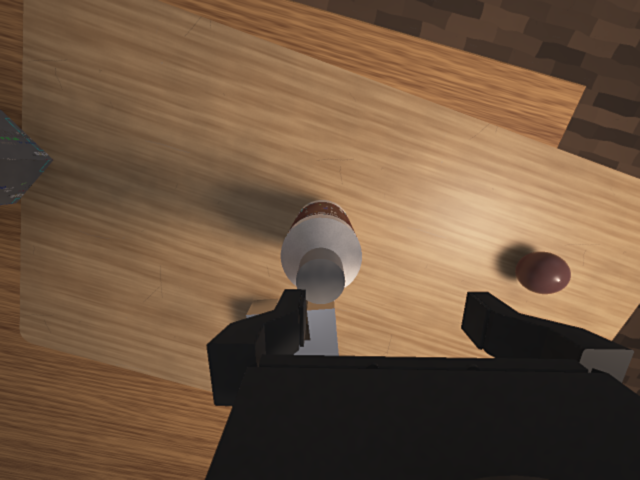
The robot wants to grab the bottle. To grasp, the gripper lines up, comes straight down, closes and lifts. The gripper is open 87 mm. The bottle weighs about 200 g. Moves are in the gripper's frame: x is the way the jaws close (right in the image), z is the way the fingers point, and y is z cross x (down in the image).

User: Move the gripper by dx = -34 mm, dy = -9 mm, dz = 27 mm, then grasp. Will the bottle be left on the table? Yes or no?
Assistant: No

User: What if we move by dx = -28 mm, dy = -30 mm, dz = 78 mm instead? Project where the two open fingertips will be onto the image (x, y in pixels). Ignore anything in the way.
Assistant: [277, 223] and [385, 224]

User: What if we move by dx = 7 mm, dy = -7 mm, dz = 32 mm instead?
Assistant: [319, 273] and [451, 275]
